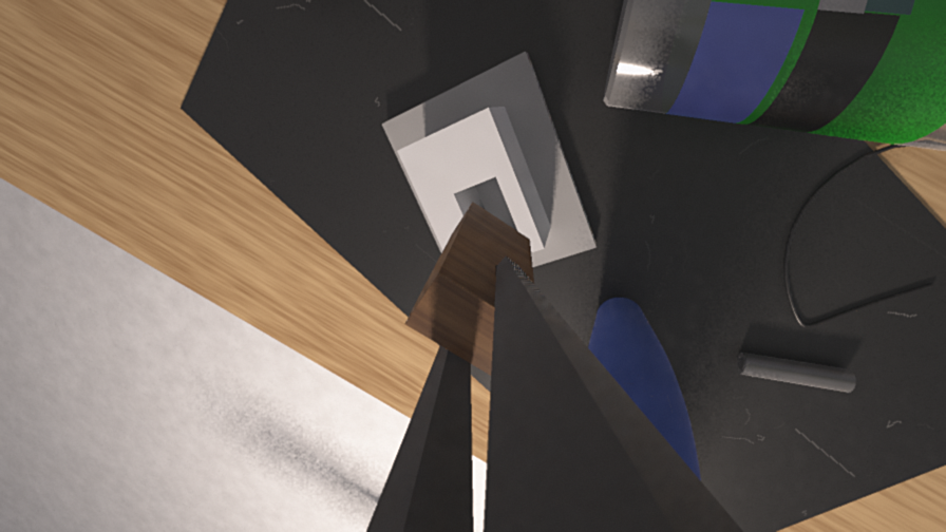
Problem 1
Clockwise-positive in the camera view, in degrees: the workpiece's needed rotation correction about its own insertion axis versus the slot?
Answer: 34°
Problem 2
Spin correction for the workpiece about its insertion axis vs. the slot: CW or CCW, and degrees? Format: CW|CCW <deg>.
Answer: CW 34
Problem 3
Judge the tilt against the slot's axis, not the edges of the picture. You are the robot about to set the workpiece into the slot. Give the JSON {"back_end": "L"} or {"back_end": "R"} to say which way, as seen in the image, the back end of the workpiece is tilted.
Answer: {"back_end": "R"}
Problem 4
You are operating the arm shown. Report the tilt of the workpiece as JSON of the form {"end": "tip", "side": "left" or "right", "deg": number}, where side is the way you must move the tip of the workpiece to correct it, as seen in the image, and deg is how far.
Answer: {"end": "tip", "side": "right", "deg": 9}
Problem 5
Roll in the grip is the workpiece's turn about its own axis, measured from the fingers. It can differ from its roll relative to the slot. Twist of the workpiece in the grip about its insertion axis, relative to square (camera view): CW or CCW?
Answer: CCW
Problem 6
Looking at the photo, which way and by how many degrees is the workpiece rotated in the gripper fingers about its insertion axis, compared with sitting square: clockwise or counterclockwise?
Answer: counterclockwise, 5°
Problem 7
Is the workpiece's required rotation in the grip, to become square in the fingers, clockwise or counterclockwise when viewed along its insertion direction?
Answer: Clockwise
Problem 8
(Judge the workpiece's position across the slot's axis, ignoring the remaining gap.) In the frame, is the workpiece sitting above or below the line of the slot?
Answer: Above
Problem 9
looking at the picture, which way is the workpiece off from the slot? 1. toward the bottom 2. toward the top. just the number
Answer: 2
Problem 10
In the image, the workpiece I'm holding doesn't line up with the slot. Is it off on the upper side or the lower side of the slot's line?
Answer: upper
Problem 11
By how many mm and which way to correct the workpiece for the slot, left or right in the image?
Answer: 8 mm left
